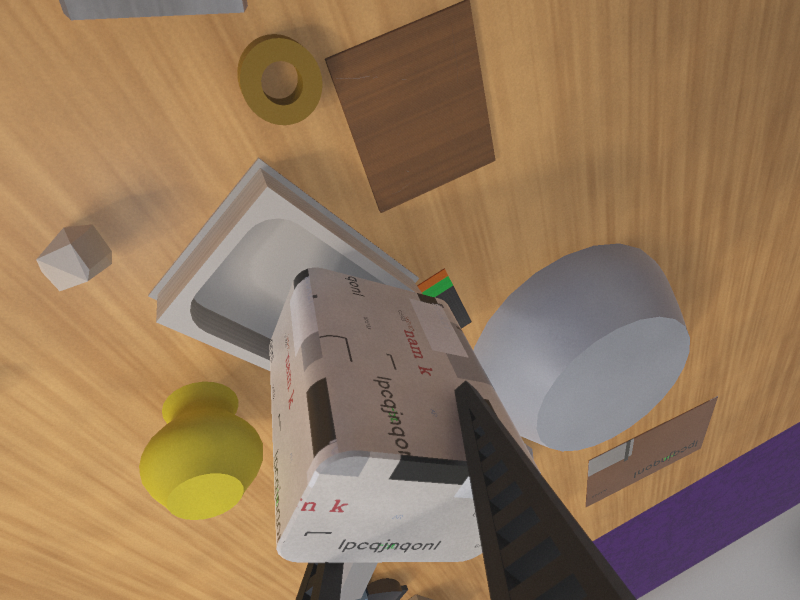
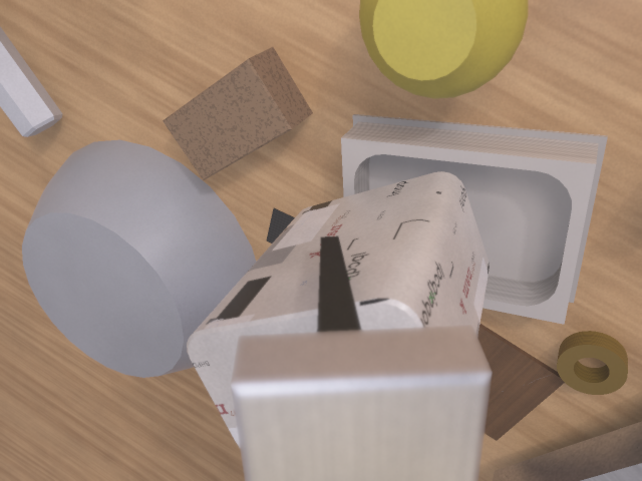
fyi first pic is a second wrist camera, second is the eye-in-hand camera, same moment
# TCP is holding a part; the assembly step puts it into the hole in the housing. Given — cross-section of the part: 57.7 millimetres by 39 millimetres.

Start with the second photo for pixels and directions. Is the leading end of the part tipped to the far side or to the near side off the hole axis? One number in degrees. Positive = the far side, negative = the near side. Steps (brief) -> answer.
Leading end at [389, 244]
30 mm back along its center line: [365, 291]
If it were straight, that would be at [355, 296]
The difference has a component of 8.3 px to the near side
At about 2.65 px/mm, that's 8.3 / 2.65 = 3.1 mm
Its back end leans asin(3.1 / 30) = 6° that way, so its leading end points to the far side
Final answer: 6
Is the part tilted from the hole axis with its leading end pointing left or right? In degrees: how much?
3 deg left
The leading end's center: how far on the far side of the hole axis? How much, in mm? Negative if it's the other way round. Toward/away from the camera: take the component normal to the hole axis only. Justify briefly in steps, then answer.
The second photo: leading end at [389, 244], hole at [452, 231]
The first photo: leading end at [361, 328], hole at [306, 310]
Let g be the gap along the axis, d the offset away from the second photo's camera, and s the offset to the right in the second photo
s ≈ -15.4 mm
In the second photo it looks 12.3 mm out along the axis: 0.53 g + 0.85 d + 0.07 s = 12.3
In the first photo it looks 12.2 mm out along the axis: 0.6 g - 0.16 d - 0.78 s = 12.2
Solving: g = 3.9 mm, d = 13.3 mm
Final answer: 13.3
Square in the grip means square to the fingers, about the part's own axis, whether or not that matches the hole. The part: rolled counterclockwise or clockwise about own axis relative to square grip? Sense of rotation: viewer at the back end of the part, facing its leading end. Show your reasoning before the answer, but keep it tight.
Across its leading end, its midline runs from [314, 260] to [474, 224]
Square in the fingers, that would run from [308, 234] to [478, 254]
So it's rolled about 21° counterclockwise
Final answer: counterclockwise
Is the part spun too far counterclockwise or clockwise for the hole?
Counterclockwise
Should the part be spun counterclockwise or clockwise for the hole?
Clockwise
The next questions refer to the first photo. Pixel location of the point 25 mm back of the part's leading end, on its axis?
[375, 376]
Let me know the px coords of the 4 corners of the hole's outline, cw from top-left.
[270, 204], [414, 304], [332, 388], [175, 318]
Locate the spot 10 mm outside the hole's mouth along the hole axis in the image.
[312, 328]
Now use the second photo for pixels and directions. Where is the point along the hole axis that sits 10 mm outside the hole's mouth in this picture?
[445, 247]
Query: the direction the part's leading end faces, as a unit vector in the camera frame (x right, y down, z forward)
[0.32, -0.45, 0.84]
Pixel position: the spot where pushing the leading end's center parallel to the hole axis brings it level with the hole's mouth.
[392, 238]
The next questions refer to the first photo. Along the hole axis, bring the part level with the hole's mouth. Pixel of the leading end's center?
[358, 321]
